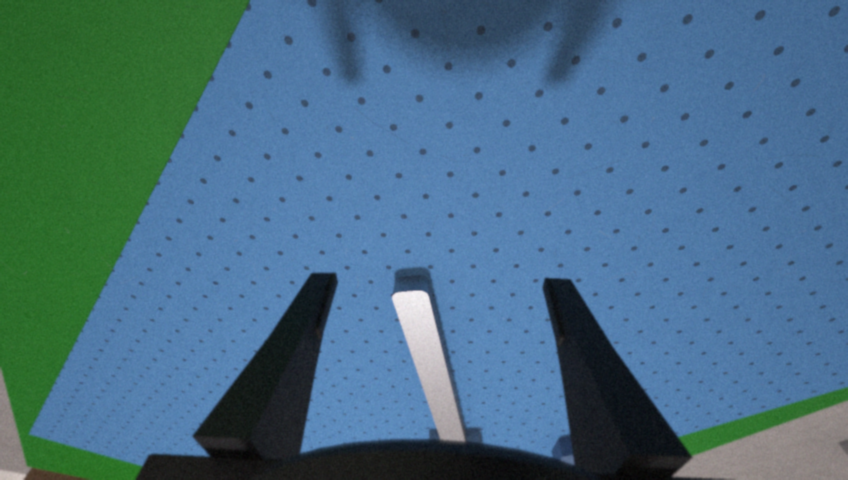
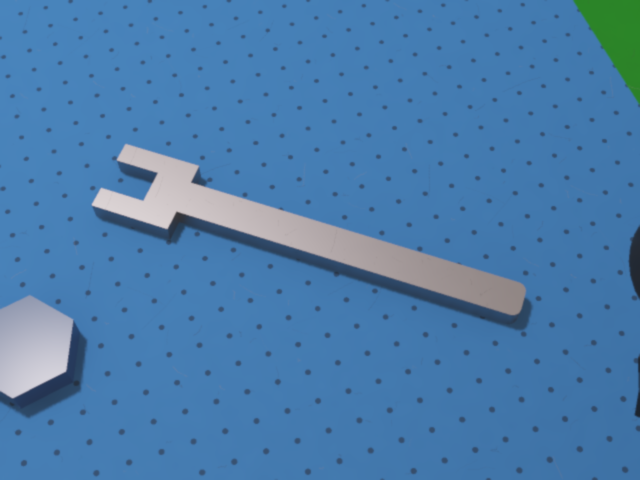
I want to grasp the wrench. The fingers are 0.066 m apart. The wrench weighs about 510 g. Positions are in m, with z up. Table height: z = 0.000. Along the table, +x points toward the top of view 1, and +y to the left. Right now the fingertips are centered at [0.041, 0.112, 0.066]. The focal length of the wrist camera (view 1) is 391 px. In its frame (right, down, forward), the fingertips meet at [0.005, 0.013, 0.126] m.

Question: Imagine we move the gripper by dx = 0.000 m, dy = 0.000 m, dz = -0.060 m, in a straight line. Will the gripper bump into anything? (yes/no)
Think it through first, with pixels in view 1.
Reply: Path of the gripper's tip: [439, 279] to [441, 179]
Height above the table: 0.066 m to 0.006 m
Nothing is in the way.
Answer: no

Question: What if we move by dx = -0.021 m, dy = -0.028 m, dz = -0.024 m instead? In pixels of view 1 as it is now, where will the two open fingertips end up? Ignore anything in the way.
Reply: [426, 272] and [592, 276]

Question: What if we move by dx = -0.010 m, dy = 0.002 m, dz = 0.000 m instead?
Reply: [335, 298] and [530, 303]

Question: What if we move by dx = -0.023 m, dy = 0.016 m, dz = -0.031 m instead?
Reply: [322, 260] and [478, 263]

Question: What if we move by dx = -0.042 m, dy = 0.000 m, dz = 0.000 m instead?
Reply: [352, 351] and [521, 356]

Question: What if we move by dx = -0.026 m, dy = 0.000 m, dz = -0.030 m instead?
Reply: [361, 269] and [517, 273]

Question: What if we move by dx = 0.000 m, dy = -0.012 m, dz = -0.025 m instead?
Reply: [383, 229] and [563, 233]

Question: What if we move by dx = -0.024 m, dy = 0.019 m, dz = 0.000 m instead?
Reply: [295, 321] and [476, 326]

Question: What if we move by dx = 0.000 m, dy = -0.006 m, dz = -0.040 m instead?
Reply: [372, 205] and [538, 208]
